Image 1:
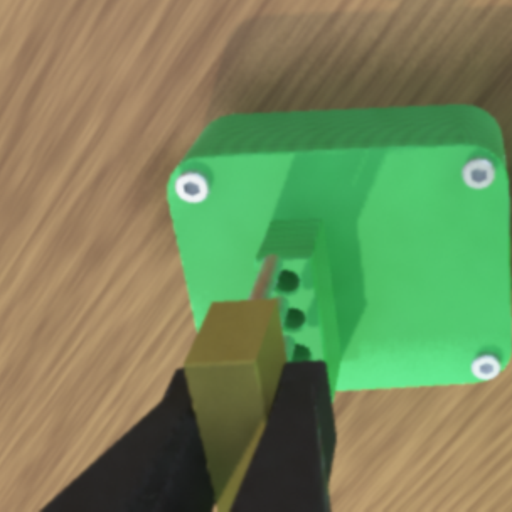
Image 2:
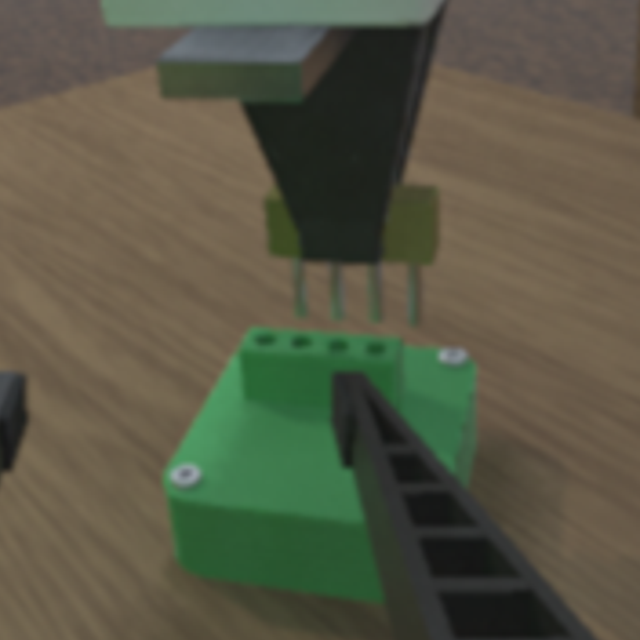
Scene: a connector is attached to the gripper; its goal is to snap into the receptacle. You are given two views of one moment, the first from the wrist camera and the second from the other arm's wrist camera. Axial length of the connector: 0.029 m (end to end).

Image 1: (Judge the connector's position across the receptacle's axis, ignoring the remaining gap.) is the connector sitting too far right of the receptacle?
no
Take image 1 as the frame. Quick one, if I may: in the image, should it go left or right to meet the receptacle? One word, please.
right
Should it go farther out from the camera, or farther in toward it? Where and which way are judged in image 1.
Farther out from the camera, 8.2 mm.
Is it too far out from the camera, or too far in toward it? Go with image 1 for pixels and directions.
Too far in toward the camera, 8.2 mm.
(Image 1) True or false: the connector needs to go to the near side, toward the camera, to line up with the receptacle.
False
